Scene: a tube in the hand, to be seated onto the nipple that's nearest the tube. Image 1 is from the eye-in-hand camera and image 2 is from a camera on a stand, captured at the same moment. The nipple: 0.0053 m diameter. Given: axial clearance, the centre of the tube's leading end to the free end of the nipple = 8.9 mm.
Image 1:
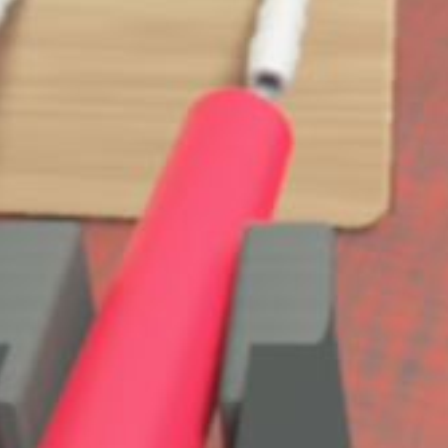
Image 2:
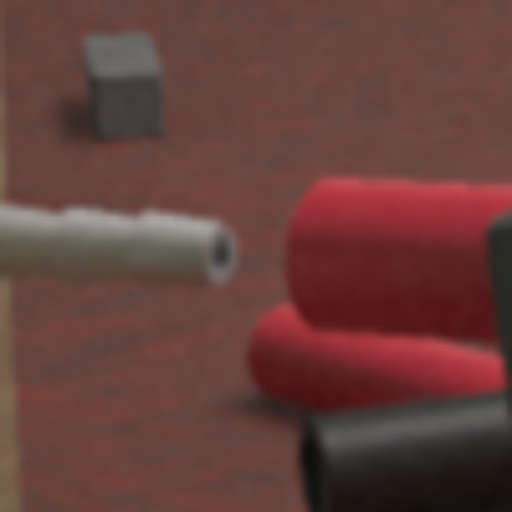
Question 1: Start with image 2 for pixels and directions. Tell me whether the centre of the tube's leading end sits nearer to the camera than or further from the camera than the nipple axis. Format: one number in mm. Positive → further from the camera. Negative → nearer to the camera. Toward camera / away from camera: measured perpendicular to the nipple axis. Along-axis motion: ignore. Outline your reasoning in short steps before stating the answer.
Image 2: leading end at x=323, y=255, nipple at x=221, y=254
Image 1: leading end at x=238, y=133, nipple at x=267, y=84
Let g be the gap along the axis, d the offset away from image 2's camera, and s the offset downward in image 2
s ≈ -0.3 mm
In image 2 it looks 6.9 mm out along the axis: 0.87 g + 0.5 d = 6.9
In image 1 it looks -1.6 mm across the axis (right is positive): 1.0 d - 0.03 s = -1.6
Solving: g = 8.9 mm, d = -1.6 mm
Answer: -1.6
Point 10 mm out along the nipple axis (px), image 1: x=254, y=147
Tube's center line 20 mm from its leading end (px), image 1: x=182, y=287
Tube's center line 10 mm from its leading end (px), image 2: x=449, y=262
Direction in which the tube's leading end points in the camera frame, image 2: [-0.88, 0.05, 0.46]
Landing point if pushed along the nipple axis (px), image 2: x=210, y=249
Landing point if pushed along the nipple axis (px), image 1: x=251, y=78
